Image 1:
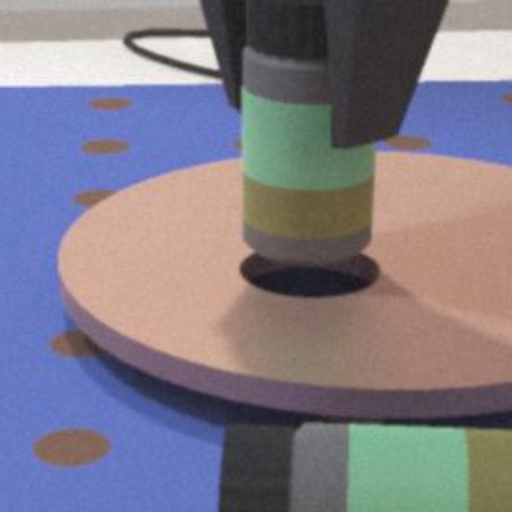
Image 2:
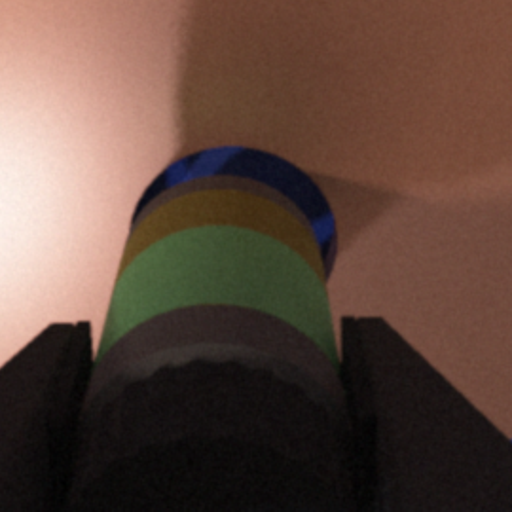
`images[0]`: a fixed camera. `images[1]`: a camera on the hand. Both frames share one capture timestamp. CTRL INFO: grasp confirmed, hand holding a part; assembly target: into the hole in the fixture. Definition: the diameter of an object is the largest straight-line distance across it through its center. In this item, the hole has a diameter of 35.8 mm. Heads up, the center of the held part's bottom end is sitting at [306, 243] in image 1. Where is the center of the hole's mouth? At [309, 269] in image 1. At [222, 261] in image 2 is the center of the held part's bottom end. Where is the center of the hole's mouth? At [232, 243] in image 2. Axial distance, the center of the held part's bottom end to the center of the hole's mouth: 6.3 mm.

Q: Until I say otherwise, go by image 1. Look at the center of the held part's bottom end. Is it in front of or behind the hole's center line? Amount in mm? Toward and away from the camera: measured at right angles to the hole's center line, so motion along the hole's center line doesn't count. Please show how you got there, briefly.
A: Image 1: leading end at [306, 243], hole at [309, 269]
Image 2: leading end at [222, 261], hole at [232, 243]
Let g be the gap along the axis, d the offset away from image 1's camera, and s the offset to the right in image 1
s ≈ -1.0 mm
In image 1 it looks 6.4 mm out along the axis: 0.92 g + 0.38 d = 6.4
In image 2 it looks -1.7 mm across the axis (right is positive): -0.78 d + 0.63 s = -1.7
Solving: g = 6.4 mm, d = 1.4 mm
=> behind, 1.4 mm
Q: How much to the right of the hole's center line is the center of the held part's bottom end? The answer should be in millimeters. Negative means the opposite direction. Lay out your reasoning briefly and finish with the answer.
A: Leading end at [306, 243], hole at [309, 269]
Gap along the axis ≈ 6.3 mm
Pushed straight in, it lands at [306, 267]
Its miss has a component of 3.9 px to the left
Scale that way ≈ 3.97 px/mm
Offset = 3.9 / 3.97 = 1.0 mm
=> -1.0
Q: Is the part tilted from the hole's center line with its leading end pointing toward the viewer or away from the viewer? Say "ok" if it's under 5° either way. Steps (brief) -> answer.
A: Leading end at [306, 243]
50 mm back along its center line: [312, 42]
If it were straight, that would be at [311, 42]
The difference has a component of 0.2 px away from the viewer
At about 1.05 px/mm, that's 0.2 / 1.05 = 0.2 mm
Its back end leans asin(0.2 / 50) = 0° that way
=> ok
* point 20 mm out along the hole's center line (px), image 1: [312, 193]
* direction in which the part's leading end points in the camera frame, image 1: [0.00, 0.87, 0.49]
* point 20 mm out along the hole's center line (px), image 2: [231, 307]
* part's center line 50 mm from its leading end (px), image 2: [213, 480]
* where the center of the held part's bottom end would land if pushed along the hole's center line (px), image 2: [222, 243]
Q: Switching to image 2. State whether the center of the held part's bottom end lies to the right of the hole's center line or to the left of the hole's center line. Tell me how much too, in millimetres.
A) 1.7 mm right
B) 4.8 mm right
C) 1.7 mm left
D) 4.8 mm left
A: C
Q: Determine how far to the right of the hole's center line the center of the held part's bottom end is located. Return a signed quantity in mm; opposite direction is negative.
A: -1.7
